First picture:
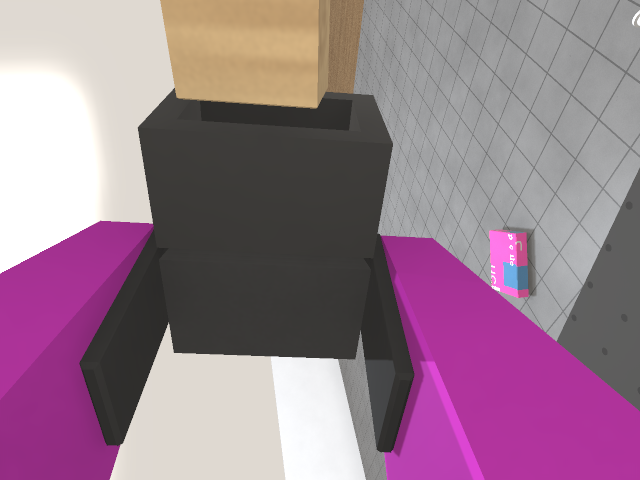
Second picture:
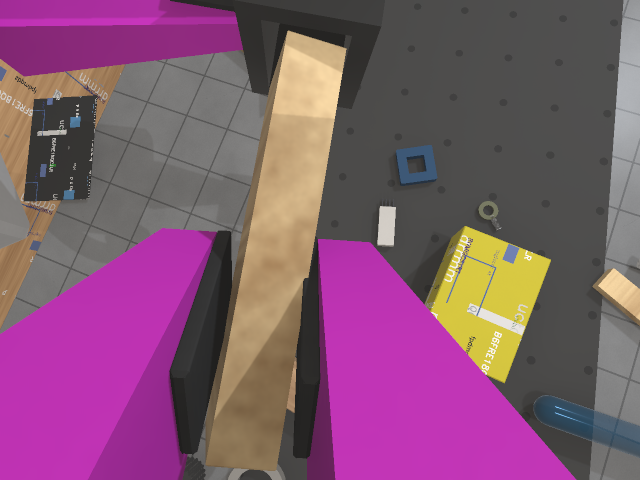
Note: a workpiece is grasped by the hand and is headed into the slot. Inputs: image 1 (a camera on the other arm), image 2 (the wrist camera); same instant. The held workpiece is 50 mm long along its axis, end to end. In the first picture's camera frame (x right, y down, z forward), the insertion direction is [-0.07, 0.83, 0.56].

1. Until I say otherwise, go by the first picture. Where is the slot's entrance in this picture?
(273, 108)

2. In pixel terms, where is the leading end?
(255, 93)

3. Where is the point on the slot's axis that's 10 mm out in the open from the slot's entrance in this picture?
(274, 14)

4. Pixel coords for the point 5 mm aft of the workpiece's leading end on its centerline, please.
(252, 47)

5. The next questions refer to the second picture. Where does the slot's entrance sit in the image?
(304, 65)

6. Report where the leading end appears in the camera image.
(304, 69)

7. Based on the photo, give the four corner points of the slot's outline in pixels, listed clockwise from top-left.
(260, 19), (352, 36), (336, 99), (268, 87)

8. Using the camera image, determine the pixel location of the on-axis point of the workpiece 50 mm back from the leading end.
(236, 441)

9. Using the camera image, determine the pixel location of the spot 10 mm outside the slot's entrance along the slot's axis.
(293, 132)

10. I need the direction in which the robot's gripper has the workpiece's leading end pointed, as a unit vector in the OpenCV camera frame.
[0.16, -0.98, 0.15]

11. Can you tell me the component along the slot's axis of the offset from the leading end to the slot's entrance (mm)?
1.5 mm

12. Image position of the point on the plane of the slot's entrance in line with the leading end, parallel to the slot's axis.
(305, 58)

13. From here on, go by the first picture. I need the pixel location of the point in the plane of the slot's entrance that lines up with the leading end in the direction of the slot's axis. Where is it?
(255, 107)

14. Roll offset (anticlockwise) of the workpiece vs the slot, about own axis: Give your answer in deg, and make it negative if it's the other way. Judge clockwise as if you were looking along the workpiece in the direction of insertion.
-10

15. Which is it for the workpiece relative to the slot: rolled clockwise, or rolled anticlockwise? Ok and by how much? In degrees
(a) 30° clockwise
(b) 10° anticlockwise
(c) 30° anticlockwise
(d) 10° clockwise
d

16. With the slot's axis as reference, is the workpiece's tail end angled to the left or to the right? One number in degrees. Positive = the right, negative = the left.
-3

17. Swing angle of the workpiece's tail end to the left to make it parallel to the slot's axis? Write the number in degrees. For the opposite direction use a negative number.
-3

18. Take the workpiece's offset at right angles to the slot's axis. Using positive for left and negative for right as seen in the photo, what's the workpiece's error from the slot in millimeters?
+2.1 mm

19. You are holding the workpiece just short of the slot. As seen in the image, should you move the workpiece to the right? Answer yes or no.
Yes

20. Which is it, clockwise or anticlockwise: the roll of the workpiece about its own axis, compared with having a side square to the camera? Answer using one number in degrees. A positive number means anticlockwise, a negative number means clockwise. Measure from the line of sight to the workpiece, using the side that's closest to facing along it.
-17

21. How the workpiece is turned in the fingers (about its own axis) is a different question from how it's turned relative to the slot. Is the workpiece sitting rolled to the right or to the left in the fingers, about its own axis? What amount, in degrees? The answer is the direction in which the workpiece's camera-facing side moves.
Left, 10°

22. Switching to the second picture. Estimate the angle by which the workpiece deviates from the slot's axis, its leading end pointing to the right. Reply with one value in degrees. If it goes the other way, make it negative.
1

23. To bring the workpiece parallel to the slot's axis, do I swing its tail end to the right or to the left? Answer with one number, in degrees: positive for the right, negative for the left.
1

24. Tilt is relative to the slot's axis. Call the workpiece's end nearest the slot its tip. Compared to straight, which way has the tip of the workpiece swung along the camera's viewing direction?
Away from the camera

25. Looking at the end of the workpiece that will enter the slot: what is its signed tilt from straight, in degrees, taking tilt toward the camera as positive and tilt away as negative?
-3°
